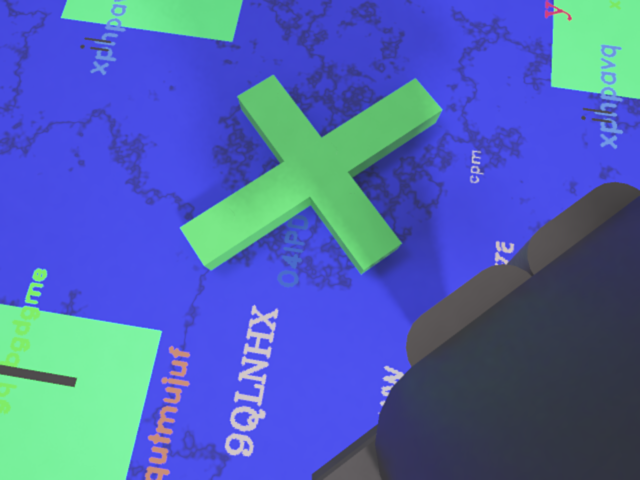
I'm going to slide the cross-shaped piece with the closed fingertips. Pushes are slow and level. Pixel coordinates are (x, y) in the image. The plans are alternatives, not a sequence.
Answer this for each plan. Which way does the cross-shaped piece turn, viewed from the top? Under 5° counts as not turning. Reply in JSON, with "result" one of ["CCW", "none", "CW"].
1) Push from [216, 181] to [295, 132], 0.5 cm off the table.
{"result": "CW"}
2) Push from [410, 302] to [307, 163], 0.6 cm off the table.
{"result": "none"}
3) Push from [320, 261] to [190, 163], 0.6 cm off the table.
{"result": "CW"}
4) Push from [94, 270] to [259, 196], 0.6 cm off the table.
{"result": "none"}
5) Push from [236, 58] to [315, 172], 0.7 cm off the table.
{"result": "none"}
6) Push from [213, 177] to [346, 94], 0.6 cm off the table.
{"result": "CW"}
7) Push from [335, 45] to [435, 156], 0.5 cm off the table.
{"result": "CW"}
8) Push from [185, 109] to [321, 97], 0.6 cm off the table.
{"result": "CW"}
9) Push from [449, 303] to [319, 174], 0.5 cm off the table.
{"result": "none"}
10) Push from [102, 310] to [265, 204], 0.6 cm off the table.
{"result": "none"}
